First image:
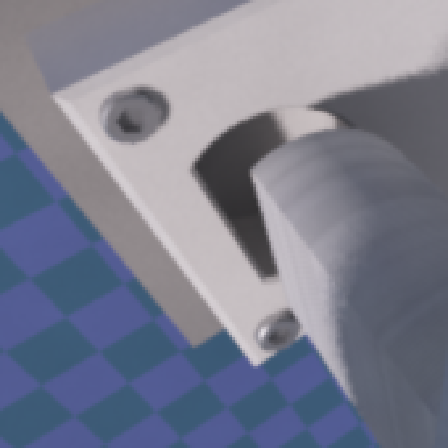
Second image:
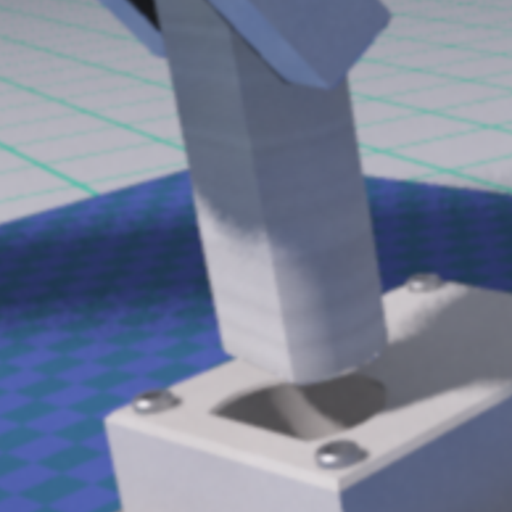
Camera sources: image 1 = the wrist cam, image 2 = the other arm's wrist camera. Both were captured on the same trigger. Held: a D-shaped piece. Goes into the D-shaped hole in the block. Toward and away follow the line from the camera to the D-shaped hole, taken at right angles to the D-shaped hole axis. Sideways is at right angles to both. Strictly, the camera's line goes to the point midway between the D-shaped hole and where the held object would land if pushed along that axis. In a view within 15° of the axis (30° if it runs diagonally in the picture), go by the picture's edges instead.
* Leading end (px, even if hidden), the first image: x=322, y=215
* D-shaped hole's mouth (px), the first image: x=284, y=198
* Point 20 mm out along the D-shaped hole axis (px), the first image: x=346, y=276
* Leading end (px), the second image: x=303, y=356
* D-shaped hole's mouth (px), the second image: x=298, y=407
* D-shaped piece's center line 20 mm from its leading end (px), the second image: x=281, y=232
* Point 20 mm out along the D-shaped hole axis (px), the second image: x=278, y=285
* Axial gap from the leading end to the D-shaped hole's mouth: 8 mm
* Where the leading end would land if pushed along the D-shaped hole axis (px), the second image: x=310, y=401
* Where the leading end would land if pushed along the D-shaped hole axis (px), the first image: x=300, y=189
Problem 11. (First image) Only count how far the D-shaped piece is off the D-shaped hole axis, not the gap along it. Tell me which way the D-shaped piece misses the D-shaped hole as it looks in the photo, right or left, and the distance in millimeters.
Right, 2 millimeters
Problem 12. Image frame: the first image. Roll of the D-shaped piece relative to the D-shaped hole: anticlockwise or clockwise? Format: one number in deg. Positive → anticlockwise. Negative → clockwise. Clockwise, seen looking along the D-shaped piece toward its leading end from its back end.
-12
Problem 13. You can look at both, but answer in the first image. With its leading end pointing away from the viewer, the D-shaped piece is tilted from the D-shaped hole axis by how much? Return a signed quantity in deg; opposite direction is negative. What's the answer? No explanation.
+1
